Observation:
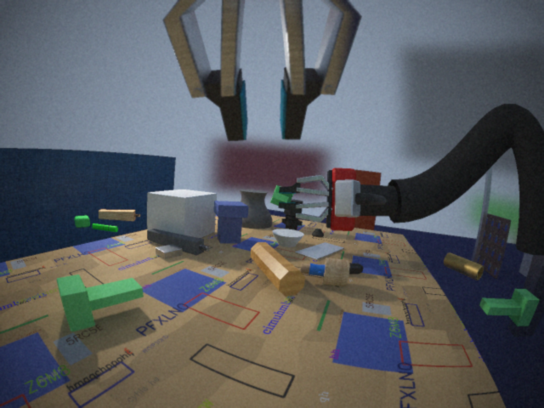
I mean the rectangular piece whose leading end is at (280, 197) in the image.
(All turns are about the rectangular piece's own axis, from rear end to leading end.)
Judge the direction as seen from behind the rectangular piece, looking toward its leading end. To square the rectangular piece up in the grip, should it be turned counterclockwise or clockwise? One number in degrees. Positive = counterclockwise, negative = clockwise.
-20
